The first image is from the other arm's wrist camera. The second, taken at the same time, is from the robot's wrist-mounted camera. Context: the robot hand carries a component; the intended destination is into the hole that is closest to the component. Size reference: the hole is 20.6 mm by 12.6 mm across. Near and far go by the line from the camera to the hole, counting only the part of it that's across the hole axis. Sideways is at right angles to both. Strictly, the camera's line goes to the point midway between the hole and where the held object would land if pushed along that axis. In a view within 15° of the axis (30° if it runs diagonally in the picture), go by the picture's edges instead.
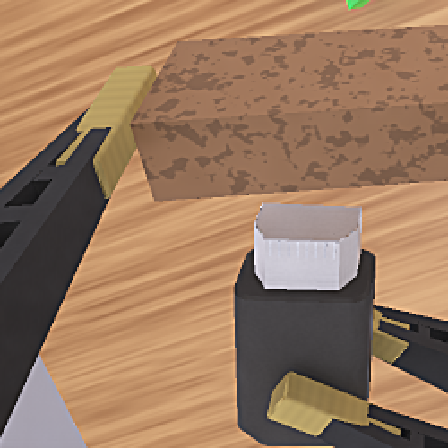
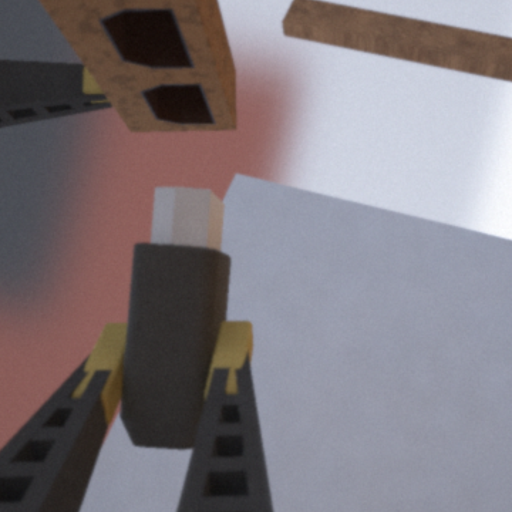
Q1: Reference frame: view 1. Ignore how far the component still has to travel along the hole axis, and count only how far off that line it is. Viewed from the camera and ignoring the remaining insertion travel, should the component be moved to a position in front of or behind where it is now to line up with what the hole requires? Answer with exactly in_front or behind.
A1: in_front

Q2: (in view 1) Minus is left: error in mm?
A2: 4 mm

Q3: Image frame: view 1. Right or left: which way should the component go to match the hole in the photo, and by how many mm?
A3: Left, 4 mm

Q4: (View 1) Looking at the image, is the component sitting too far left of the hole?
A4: No

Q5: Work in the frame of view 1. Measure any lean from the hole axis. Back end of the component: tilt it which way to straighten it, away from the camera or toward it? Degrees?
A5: Away from the camera, 4°

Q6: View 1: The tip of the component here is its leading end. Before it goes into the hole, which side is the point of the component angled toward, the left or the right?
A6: It's angled toward the right.

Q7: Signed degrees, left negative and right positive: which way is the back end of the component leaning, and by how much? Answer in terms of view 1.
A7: -10°

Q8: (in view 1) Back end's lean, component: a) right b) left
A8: b
